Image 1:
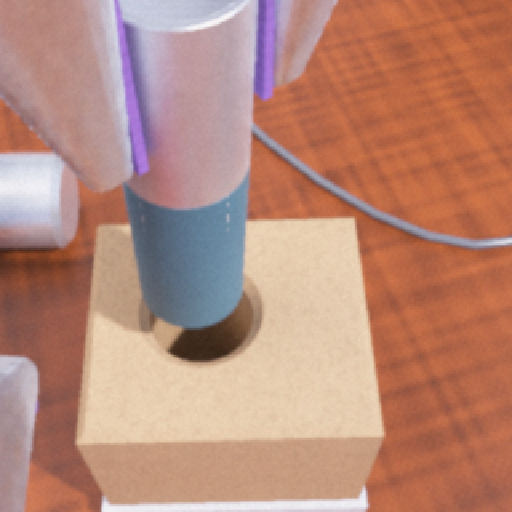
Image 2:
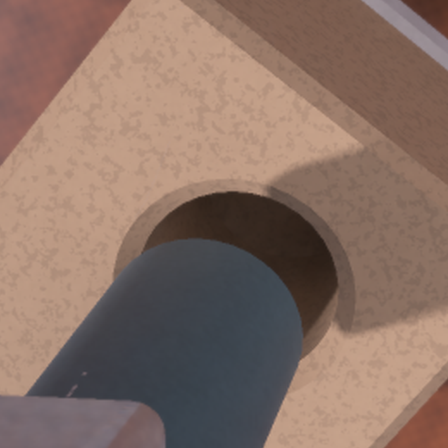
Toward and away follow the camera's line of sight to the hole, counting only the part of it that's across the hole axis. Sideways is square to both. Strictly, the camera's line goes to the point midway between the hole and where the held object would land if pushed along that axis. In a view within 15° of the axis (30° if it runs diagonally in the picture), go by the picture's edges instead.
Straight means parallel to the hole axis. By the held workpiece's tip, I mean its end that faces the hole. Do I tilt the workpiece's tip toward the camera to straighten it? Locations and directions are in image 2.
No.

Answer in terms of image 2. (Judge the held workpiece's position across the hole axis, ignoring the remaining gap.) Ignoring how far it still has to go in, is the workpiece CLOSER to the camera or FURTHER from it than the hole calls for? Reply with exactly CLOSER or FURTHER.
CLOSER

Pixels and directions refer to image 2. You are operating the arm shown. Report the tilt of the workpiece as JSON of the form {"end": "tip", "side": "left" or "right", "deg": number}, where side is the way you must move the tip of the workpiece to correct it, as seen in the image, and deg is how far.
{"end": "tip", "side": "left", "deg": 2}

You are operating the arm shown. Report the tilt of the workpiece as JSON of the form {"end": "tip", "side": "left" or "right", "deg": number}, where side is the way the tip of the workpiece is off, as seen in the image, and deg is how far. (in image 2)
{"end": "tip", "side": "right", "deg": 2}

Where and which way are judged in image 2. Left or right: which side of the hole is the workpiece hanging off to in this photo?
left

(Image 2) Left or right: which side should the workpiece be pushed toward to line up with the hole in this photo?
right
